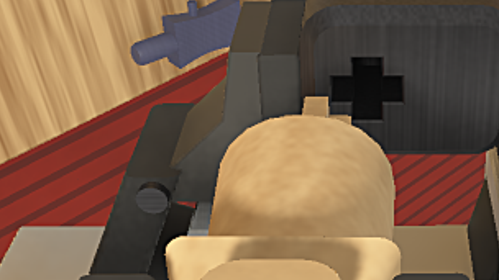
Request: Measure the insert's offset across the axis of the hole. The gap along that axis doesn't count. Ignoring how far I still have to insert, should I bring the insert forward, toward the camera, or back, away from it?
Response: I should bring it forward.

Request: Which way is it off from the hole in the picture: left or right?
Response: Left

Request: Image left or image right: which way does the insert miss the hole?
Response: Image left
